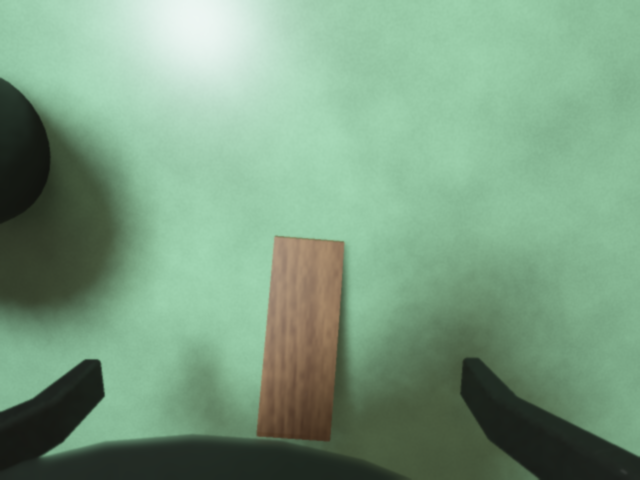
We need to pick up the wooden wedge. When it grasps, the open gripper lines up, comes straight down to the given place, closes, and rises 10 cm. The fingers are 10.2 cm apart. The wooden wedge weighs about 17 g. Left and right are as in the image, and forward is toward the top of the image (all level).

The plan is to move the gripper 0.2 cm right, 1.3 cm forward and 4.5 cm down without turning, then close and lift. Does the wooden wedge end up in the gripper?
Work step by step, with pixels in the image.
Open fingertips: (165, 285) and (429, 285)
Their height above the table: 0.7 cm
Way in: clear.
The fingers overlap it by 0.4 cm from their tips.
Width at the pads: 2.7 cm
Once gripped, the pads press on it head-on.
Weight: about 17 g
Center of mass: (300, 352), 2.7 cm horizontally from the middle of where it's gripped
The pads can hold that.
Answer: Yes.

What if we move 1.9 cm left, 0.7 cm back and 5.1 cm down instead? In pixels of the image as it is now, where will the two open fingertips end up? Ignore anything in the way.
(122, 327) and (370, 327)

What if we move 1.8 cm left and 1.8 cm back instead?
(46, 435) and (394, 433)
